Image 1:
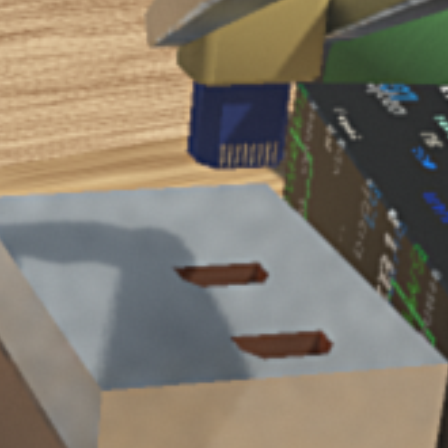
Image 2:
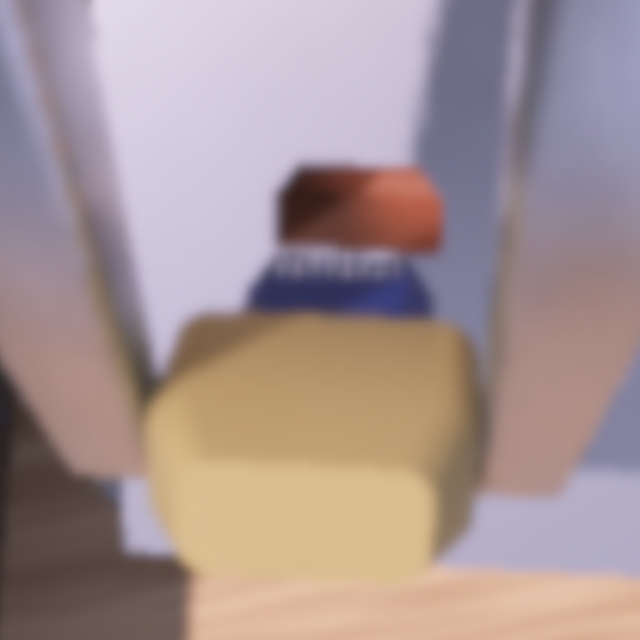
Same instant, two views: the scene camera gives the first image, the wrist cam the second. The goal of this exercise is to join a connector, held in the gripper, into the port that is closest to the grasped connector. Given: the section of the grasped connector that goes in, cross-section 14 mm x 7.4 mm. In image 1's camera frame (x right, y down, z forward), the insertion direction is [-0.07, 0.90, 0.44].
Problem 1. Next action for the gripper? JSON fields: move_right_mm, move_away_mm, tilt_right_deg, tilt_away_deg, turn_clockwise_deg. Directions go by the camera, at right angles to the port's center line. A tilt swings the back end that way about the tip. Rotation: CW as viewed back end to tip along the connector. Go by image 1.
{"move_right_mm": -0.1, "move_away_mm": 0.1, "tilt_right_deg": 0, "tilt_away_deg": 0, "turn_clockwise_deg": 0}
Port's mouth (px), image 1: x=224, y=275
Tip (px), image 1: x=238, y=160
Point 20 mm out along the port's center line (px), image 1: x=238, y=154
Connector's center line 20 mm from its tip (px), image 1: x=251, y=32
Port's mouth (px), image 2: x=358, y=208
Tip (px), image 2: x=340, y=300
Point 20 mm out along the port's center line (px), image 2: x=340, y=307
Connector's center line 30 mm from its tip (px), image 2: x=307, y=504
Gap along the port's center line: 19.1 mm
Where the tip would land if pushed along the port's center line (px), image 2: x=357, y=207
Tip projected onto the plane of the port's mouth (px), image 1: x=225, y=275
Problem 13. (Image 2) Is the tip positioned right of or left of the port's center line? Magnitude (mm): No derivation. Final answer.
Left, 0.1 mm
